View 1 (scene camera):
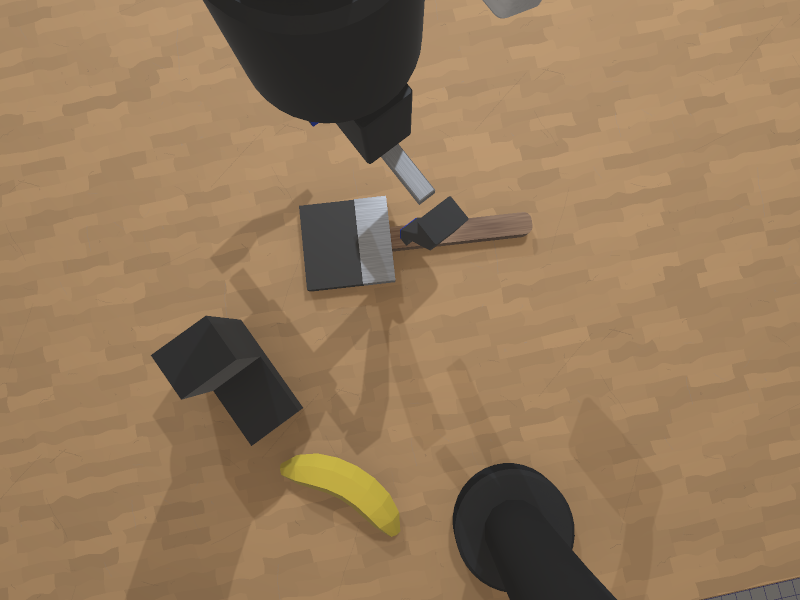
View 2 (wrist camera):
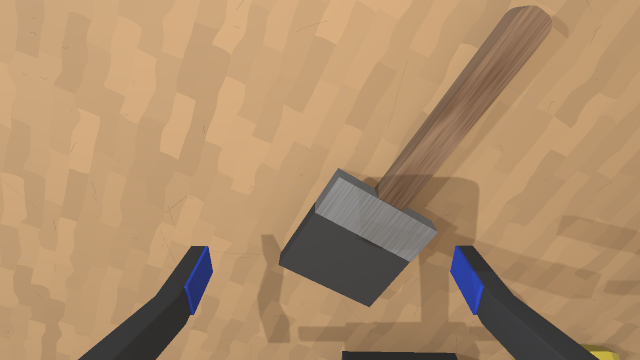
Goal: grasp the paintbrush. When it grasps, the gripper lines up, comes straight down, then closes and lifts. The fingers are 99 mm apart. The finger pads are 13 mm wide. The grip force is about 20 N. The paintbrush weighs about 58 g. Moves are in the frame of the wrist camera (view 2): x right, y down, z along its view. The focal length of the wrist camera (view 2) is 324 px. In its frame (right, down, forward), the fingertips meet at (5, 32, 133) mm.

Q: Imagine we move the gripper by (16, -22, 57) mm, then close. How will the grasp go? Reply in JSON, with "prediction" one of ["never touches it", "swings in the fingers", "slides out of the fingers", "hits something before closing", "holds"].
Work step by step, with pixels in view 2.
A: Open fingertips: (270, 198) and (439, 198)
Their height above the table: 6 mm
Way in: clear.
The fingers overlap it by 7 mm from their tips.
Width at the pads: 57 mm
Once gripped, the pads press on it about 15° from head-on.
Weight: about 58 g
Center of mass: (384, 205), 10 mm horizontally from the middle of where it's gripped
The pads can hold that.
Answer: {"prediction": "holds"}

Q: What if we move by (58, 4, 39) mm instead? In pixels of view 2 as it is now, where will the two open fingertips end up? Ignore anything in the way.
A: (344, 248) and (531, 247)

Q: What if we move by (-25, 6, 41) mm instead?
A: (189, 251) and (373, 251)
